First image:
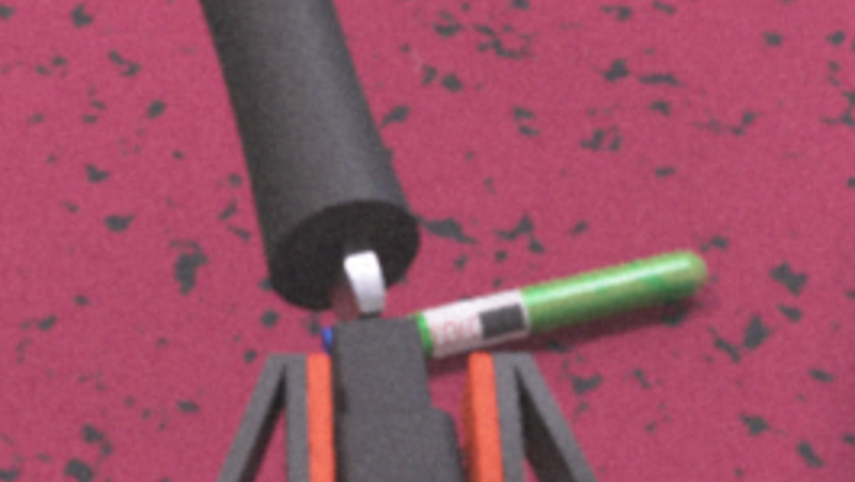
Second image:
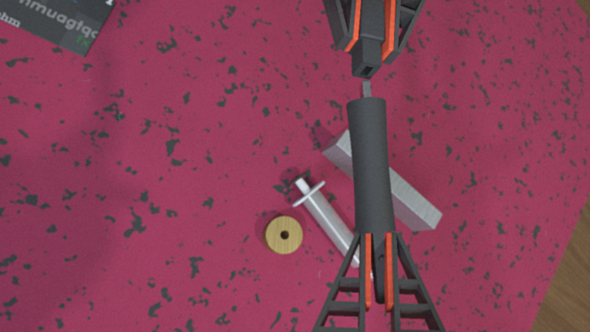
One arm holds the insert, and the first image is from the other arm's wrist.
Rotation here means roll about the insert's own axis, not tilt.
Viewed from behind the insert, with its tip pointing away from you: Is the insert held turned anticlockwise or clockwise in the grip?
Clockwise
